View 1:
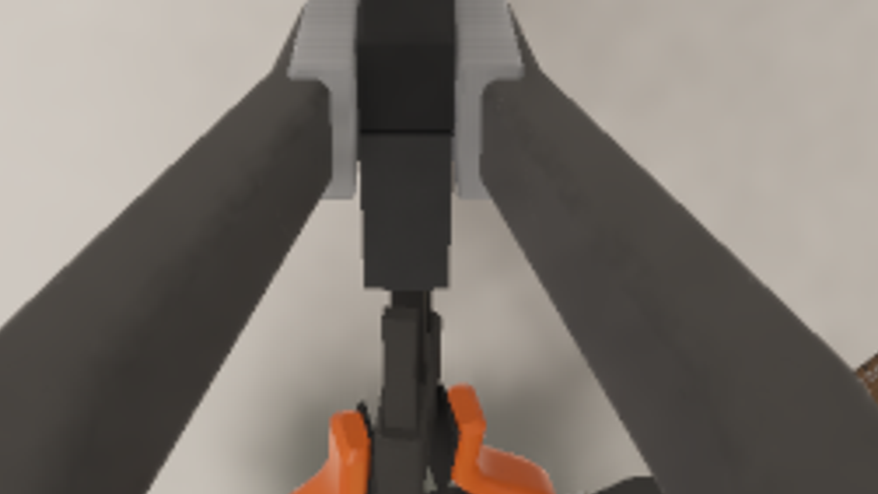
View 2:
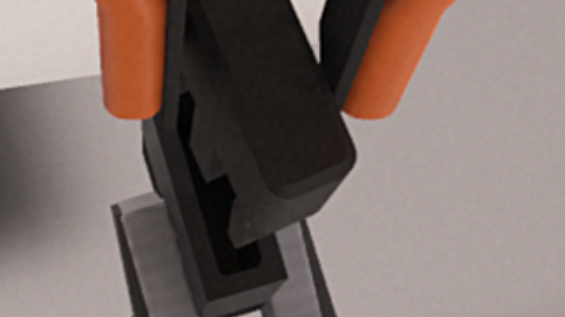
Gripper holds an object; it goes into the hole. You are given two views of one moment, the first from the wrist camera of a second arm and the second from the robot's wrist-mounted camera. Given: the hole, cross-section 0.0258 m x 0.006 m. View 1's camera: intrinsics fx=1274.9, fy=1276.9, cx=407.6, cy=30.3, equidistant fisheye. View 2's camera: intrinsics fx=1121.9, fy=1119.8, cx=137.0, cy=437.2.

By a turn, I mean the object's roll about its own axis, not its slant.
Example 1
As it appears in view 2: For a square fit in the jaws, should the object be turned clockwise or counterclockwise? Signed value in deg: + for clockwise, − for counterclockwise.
24
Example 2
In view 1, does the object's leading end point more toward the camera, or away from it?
toward
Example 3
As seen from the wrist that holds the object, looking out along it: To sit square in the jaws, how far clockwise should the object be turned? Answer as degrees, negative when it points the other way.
24
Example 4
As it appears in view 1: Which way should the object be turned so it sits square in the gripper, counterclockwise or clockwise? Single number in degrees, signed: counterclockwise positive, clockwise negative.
24
